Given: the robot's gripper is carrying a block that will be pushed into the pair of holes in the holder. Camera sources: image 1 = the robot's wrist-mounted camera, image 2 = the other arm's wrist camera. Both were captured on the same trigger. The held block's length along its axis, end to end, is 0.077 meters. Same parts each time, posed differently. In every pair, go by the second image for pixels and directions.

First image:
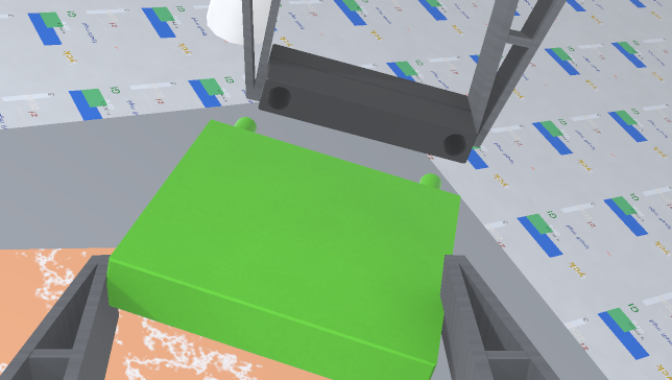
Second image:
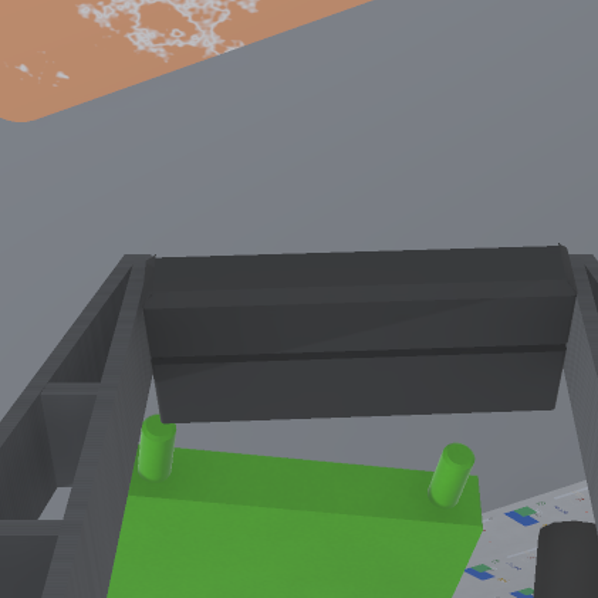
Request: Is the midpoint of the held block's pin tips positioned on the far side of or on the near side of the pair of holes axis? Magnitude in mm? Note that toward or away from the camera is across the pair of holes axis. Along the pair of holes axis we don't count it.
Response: 3 mm to the far side
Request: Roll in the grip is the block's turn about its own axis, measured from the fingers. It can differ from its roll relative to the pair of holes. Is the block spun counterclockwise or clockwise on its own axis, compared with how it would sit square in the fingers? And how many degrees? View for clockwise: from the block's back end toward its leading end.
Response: 13° clockwise
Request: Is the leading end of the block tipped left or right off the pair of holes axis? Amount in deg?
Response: 10° right
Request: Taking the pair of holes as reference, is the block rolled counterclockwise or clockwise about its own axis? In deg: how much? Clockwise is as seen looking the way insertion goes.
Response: 2° counterclockwise

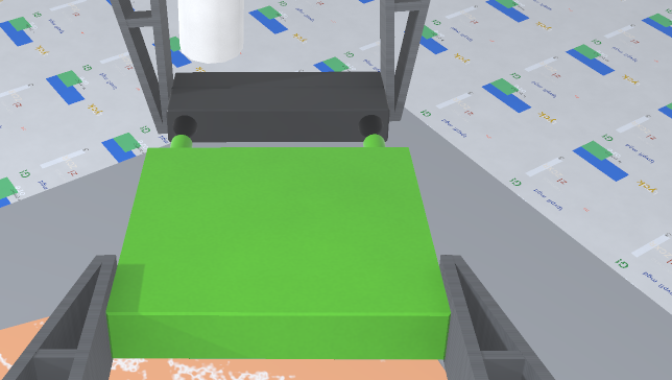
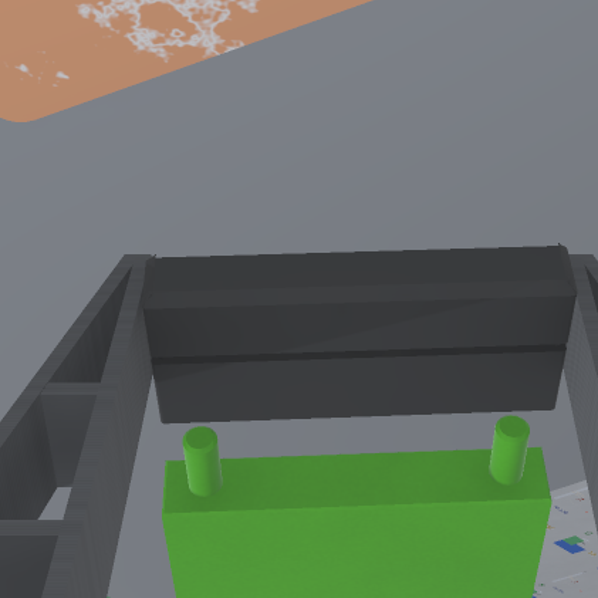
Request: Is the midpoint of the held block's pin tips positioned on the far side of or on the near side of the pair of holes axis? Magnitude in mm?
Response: 0 mm
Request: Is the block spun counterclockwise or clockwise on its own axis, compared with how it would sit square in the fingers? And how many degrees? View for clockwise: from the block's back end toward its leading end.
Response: 0°
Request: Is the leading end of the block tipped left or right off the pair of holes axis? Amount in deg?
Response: 0°
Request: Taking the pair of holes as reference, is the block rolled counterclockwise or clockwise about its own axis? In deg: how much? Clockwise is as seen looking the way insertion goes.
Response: 0°

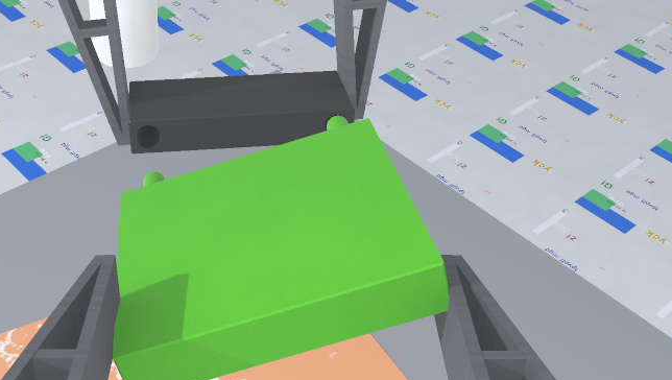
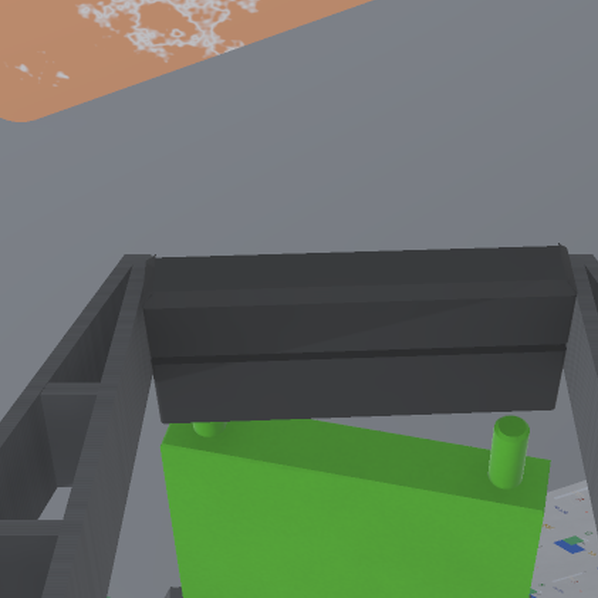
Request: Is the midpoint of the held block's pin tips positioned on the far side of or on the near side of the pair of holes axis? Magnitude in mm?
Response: 3 mm to the far side
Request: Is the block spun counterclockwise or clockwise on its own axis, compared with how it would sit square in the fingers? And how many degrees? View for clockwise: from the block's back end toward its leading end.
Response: 15° counterclockwise
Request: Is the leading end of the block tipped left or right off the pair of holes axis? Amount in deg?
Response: 0°
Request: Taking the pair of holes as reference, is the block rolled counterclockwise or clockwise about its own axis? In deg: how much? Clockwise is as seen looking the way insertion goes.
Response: 15° counterclockwise
